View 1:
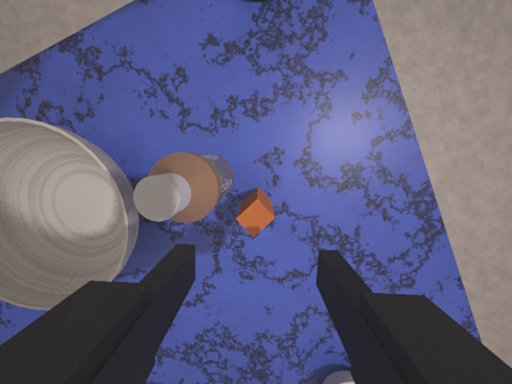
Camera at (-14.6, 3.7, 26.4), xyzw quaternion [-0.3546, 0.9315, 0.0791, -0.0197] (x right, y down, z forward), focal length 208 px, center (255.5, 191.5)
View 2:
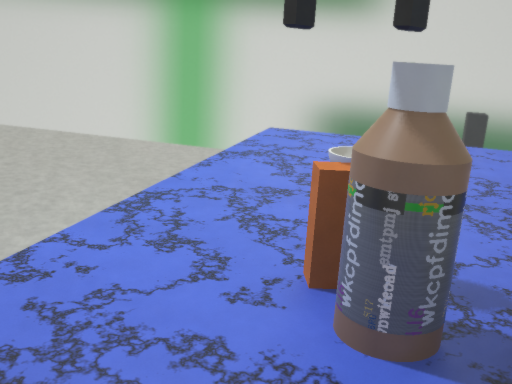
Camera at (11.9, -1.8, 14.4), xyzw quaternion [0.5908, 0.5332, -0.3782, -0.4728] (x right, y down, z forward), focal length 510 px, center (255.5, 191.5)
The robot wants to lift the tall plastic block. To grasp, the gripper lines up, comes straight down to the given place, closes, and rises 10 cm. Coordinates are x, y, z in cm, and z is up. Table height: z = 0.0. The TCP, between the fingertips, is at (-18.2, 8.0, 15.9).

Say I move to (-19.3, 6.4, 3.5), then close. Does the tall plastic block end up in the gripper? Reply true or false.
false

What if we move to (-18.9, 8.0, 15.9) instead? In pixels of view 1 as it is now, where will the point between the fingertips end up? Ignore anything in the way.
(265, 270)

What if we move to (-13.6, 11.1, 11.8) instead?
(182, 225)
